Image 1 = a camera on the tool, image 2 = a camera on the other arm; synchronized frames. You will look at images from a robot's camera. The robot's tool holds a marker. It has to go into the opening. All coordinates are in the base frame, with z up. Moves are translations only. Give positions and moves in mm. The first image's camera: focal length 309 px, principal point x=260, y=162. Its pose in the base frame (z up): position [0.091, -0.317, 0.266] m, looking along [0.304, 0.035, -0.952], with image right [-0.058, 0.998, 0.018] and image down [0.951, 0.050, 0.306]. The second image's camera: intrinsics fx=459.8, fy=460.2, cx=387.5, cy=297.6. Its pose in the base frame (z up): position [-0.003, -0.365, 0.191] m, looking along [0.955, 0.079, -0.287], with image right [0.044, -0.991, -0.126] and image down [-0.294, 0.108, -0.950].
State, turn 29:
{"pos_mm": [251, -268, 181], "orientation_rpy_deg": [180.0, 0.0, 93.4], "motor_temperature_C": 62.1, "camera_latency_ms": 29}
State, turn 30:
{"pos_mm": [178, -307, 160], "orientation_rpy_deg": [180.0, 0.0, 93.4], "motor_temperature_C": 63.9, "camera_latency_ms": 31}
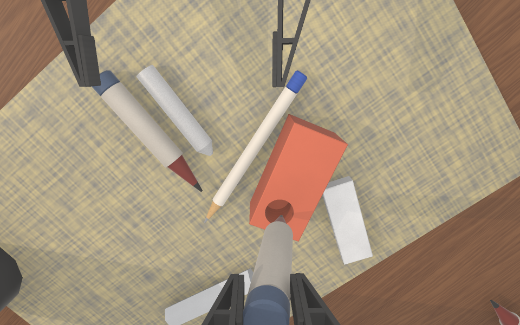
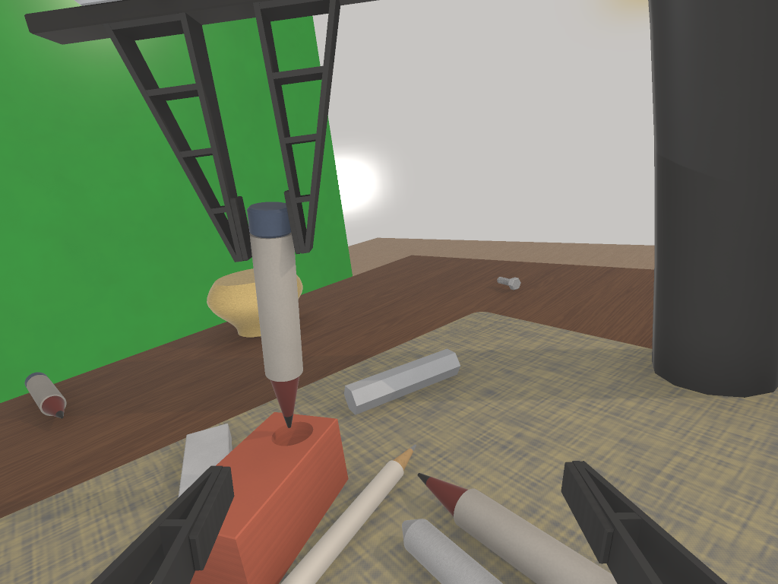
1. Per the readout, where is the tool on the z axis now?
160
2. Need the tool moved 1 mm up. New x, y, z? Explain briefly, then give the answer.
Now at [178, -307, 160]
Move by [0, 0, 1]
x: 178 + 0 = 178
y: -307 + 0 = -307
z: 160 + 1 = 161
So: [178, -307, 161]
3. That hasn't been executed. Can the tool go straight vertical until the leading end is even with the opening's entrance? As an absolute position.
[178, -307, 157]
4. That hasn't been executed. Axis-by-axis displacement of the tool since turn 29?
[-73, -39, -21]
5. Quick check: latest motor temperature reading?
63.9 C
